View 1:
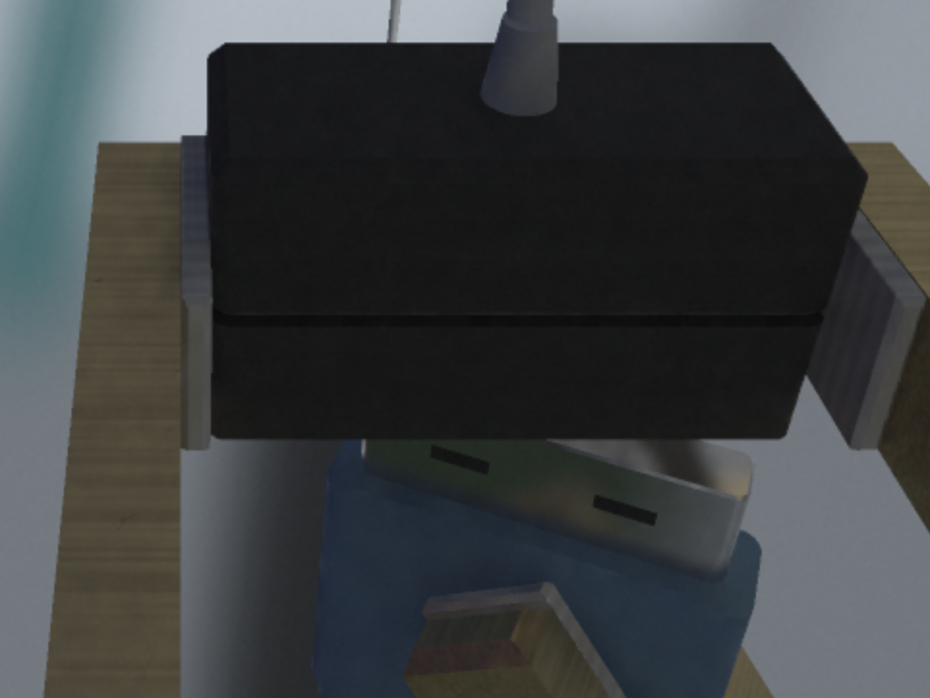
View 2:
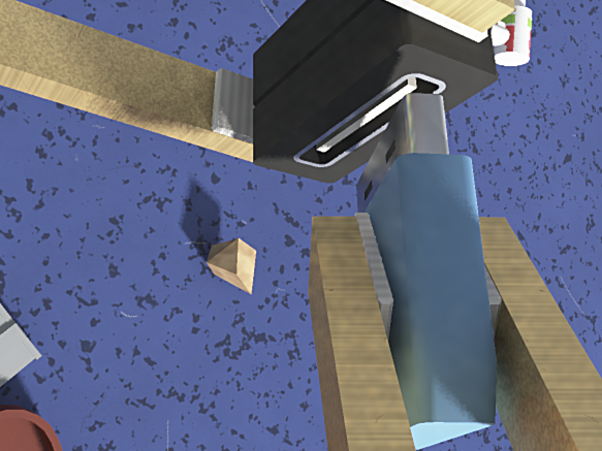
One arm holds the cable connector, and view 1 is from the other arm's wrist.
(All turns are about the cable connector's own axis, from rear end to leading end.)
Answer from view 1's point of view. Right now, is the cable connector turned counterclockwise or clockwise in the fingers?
Counterclockwise
